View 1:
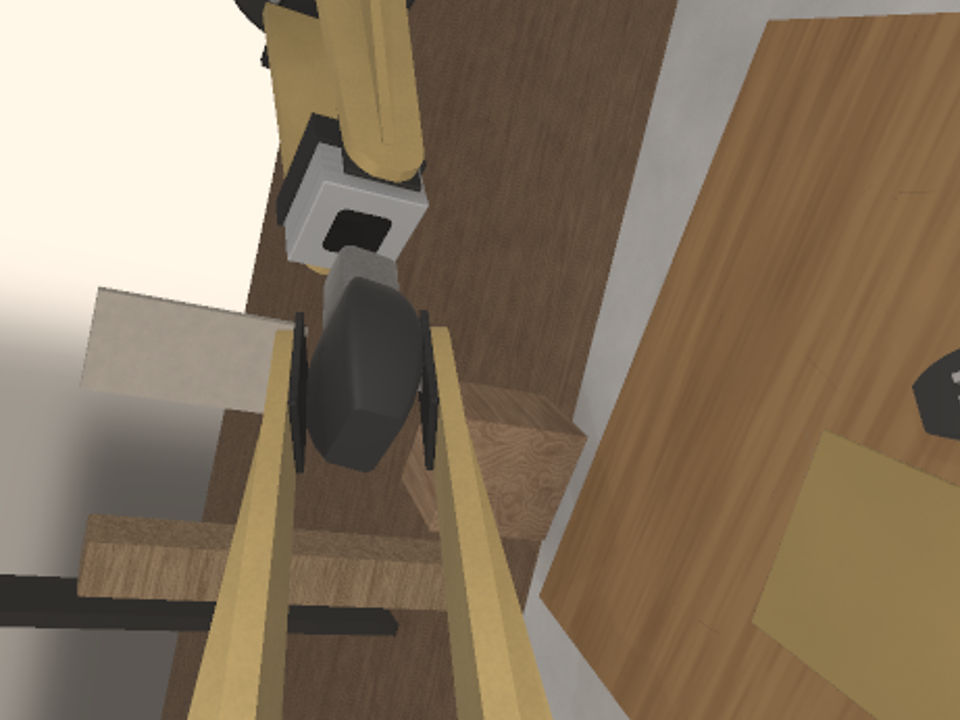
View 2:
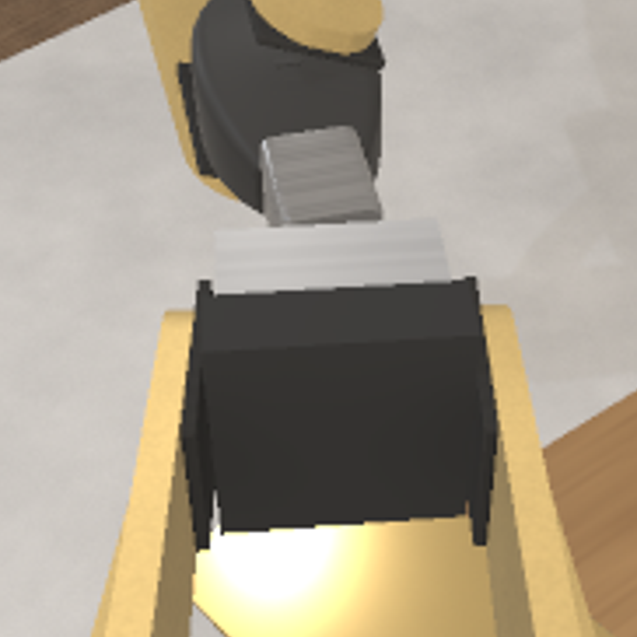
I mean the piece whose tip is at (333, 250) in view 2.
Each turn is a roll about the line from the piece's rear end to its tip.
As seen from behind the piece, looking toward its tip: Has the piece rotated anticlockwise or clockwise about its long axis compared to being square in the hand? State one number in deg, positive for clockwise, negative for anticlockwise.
24.0
